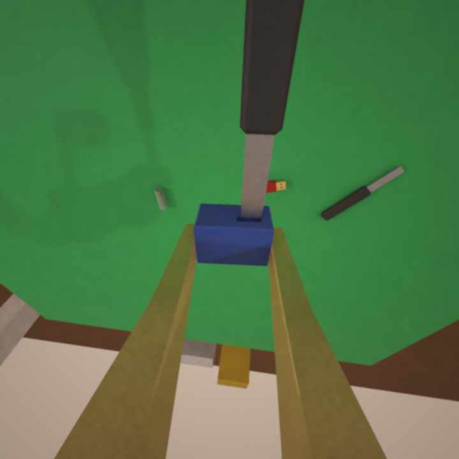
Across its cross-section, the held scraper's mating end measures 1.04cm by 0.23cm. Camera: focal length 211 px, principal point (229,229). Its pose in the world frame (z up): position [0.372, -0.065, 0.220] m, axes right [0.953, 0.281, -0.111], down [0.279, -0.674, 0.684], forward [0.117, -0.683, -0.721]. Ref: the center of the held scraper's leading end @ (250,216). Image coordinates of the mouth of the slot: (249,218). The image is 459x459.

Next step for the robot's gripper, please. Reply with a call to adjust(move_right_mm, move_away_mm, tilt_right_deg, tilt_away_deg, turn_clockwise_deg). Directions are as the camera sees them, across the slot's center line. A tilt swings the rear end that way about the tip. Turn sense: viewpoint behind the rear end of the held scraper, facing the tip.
adjust(-0.6, -0.2, 0, 0, 0)
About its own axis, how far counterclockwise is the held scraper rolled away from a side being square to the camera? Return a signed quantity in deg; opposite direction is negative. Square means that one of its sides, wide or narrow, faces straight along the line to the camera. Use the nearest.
6
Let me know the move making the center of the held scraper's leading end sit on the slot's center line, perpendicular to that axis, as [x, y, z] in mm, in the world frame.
[-0.5, -0.1, 0.1]
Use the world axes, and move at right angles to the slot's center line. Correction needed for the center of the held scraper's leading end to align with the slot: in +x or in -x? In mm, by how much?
-x, 0.5 mm
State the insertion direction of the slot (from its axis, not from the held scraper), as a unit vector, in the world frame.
[0.27, -0.96, 0.07]
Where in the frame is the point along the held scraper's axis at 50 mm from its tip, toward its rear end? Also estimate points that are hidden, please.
(264,94)
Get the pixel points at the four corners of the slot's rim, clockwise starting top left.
(236,215), (262,216), (262,221), (236,220)
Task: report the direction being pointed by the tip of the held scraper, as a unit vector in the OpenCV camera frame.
[-0.02, 0.77, 0.64]
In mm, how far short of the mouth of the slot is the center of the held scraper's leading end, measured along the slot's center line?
1.3 mm
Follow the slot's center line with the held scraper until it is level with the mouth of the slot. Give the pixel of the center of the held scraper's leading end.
(250,218)
